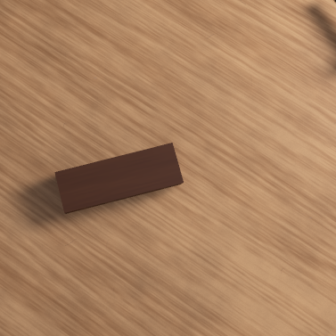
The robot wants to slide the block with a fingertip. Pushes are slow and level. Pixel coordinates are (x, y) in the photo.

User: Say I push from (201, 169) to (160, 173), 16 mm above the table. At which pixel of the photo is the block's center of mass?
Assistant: (118, 178)

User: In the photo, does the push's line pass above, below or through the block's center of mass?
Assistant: Through it

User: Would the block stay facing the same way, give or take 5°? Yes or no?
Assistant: Yes
